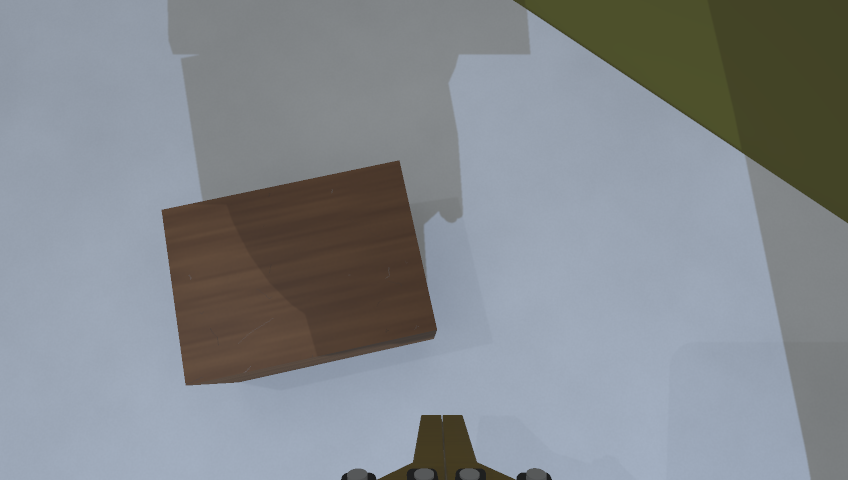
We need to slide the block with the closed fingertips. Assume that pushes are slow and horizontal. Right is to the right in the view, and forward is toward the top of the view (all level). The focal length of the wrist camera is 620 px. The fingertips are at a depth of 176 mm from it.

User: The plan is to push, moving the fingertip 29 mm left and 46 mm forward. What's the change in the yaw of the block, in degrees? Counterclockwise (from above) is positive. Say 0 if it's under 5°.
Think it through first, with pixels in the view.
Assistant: The push goes from (441, 443) to (344, 281).
In the view, it goes mostly up.
The center of mass is at (312, 281). Projected to the push's height, it's at (299, 270).
The push's line passes right of the center of mass.
Pushing up, right of the center of mass, turns it counterclockwise.
Answer: 19
